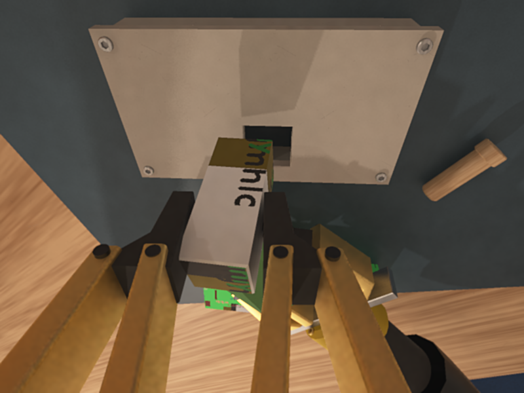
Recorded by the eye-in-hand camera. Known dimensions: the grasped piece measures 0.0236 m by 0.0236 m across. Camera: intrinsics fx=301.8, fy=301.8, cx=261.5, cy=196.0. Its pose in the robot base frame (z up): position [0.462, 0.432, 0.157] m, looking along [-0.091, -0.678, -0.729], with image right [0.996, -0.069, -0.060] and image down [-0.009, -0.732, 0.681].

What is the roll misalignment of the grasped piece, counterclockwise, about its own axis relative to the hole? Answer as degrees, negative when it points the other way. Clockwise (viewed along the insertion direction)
2.0
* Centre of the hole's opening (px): [267, 147]
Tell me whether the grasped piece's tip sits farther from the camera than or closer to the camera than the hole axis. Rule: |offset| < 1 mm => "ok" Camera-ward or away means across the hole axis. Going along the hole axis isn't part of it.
Closer
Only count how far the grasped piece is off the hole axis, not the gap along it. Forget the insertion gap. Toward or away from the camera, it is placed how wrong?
Too much toward the camera
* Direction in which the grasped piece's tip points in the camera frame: [0.15, -0.78, 0.60]
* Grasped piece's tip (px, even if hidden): [247, 157]
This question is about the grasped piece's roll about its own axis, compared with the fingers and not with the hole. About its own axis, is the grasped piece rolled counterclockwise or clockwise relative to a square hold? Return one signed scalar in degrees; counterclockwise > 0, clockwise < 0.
3.5
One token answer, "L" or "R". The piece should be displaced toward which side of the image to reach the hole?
R
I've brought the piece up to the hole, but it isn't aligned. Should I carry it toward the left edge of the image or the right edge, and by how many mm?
The right edge, 8.9 mm
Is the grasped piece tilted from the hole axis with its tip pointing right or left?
Right
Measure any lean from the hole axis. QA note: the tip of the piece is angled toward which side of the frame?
Right
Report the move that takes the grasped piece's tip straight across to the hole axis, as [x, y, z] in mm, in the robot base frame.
[8.0, -5.8, 0.0]
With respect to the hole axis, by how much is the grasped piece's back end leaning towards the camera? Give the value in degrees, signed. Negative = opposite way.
-9.7
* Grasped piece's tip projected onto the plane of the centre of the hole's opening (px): [251, 137]
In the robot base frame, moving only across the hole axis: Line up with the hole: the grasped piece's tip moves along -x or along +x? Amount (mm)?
8.0 mm +x
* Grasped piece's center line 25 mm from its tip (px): [237, 200]
